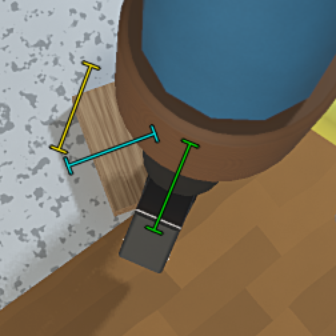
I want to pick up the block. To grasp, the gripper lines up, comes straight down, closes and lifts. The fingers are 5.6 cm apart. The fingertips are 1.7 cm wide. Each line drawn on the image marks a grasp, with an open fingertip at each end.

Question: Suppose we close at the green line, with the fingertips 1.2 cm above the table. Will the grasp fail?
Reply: Yes
